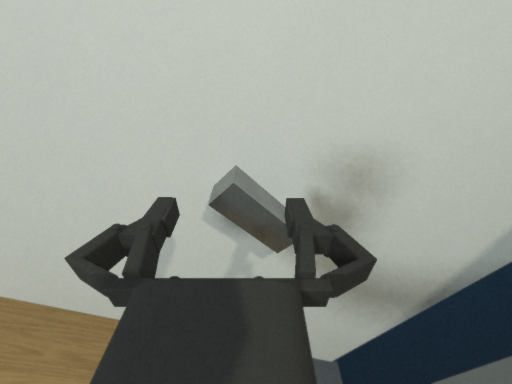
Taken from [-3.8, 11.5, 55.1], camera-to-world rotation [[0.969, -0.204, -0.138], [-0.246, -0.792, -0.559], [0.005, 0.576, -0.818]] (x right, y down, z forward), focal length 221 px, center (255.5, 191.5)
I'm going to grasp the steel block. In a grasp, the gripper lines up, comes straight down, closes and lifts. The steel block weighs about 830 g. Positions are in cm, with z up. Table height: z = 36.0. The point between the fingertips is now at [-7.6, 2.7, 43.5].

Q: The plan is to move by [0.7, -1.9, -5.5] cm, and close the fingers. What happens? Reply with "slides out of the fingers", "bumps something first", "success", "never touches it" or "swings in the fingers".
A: slides out of the fingers

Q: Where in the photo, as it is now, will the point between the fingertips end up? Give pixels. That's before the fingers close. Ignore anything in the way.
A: [250, 183]

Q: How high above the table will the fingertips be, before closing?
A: 2.0 cm

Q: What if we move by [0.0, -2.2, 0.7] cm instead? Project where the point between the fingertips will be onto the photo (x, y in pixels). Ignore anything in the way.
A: [240, 236]

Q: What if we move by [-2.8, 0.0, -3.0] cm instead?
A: [201, 189]

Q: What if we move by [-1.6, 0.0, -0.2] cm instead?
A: [209, 210]

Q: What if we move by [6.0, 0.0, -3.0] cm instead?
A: [311, 165]
